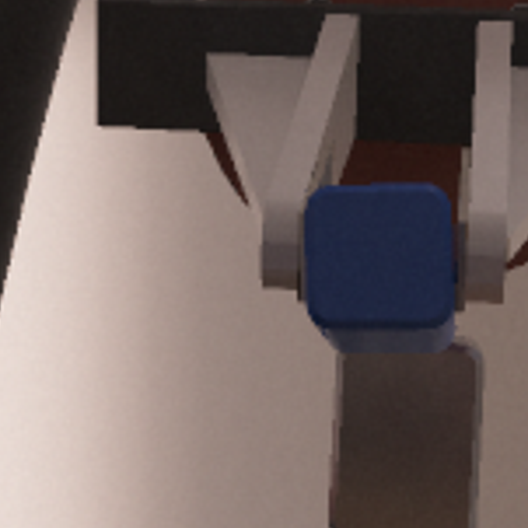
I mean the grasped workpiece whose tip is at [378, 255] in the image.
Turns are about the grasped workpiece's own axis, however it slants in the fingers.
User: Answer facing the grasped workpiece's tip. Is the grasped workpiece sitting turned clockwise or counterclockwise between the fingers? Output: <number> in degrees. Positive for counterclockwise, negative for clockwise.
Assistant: 5
